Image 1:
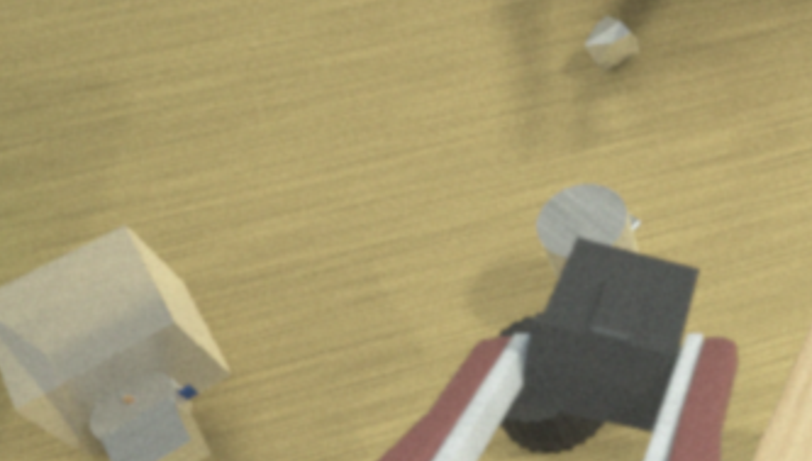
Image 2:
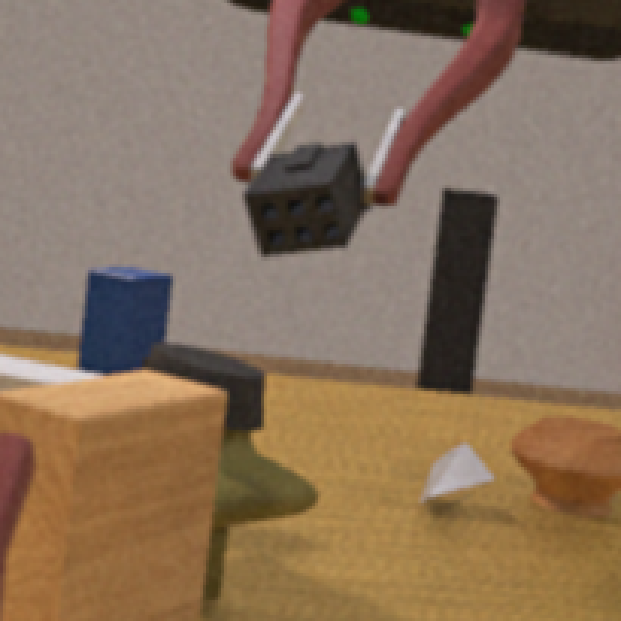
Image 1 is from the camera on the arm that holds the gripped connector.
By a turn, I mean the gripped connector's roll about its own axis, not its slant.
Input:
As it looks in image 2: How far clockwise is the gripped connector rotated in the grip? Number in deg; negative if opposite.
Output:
-19
